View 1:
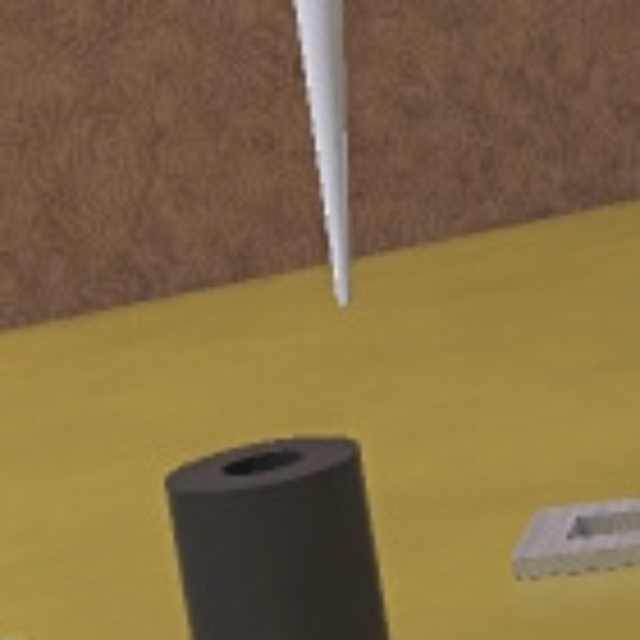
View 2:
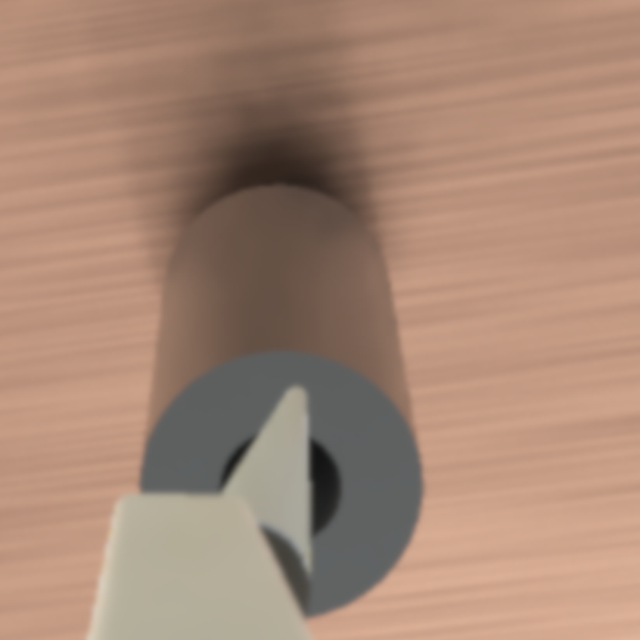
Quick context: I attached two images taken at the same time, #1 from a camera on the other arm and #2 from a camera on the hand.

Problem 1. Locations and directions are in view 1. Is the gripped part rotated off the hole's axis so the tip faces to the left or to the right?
Left

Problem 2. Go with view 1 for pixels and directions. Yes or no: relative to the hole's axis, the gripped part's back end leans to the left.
No

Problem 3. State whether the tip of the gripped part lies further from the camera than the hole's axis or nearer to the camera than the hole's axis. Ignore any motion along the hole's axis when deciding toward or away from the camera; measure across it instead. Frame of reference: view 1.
Further

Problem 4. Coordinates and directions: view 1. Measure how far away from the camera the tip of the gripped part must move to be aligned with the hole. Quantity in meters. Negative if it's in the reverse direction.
-0.0018

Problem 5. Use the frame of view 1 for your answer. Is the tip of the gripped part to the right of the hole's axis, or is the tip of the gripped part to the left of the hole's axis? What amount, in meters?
0.0122 m right

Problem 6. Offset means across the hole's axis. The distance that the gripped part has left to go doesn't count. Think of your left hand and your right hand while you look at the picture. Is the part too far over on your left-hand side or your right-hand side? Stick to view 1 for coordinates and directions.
It's too far over on the right-hand side.

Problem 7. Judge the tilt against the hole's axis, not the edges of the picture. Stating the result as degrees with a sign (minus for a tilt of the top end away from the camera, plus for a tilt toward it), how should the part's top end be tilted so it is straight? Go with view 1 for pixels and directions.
+5°

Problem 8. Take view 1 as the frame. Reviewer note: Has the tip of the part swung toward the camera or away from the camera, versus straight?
The tip has swung 5° toward the camera.
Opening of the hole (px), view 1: (262, 462)
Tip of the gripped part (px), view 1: (345, 304)
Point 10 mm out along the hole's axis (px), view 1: (249, 380)
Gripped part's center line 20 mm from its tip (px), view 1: (330, 135)
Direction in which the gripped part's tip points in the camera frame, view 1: [0.08, 1.00, 0.02]
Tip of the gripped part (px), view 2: (296, 397)
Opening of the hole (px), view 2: (280, 488)
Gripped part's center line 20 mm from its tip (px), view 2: (279, 454)
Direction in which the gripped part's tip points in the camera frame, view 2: [0.14, -0.26, 0.96]
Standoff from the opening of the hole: 0.0166 m
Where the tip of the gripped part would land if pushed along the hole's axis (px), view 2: (293, 338)
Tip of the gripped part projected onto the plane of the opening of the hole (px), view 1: (366, 440)

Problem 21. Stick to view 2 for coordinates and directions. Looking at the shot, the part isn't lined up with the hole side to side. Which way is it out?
Right

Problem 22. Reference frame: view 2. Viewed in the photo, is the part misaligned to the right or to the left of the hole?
Right
